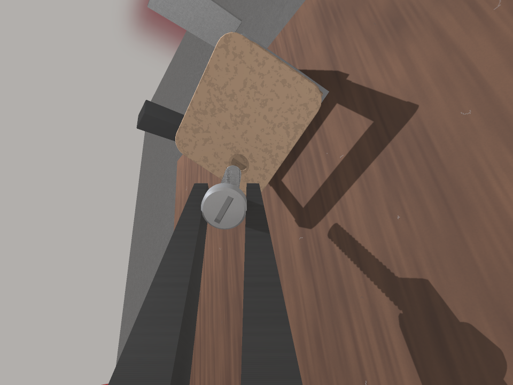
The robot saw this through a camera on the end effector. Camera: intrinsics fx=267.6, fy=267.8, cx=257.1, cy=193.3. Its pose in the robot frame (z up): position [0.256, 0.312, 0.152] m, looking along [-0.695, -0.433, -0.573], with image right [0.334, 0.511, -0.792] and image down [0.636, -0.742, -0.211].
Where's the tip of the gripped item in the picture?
(233, 173)
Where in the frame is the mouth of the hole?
(238, 164)
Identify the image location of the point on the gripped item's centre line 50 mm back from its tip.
(226, 198)
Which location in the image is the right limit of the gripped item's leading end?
(241, 173)
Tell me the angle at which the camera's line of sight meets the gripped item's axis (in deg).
16°
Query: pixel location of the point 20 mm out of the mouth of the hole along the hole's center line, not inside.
(231, 172)
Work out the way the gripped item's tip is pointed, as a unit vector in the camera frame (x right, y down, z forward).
[-0.01, -0.35, 0.94]
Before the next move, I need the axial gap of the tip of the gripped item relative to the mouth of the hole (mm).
15 mm
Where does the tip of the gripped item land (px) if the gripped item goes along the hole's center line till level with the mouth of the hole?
(238, 167)
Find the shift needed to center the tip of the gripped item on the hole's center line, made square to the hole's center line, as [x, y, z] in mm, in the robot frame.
[-0.6, 1.7, 0.8]
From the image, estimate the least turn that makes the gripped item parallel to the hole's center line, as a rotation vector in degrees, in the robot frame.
[5, -9, -7]
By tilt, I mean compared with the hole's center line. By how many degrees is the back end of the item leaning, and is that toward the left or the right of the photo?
12°, toward the right.
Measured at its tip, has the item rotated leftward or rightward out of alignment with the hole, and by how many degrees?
Leftward, 12°
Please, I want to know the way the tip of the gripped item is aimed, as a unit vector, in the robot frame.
[-0.88, -0.16, -0.45]
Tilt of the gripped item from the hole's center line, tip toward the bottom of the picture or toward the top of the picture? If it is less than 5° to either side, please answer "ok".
ok
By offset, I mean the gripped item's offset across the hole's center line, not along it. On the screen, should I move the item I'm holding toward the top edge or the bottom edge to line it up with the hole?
top
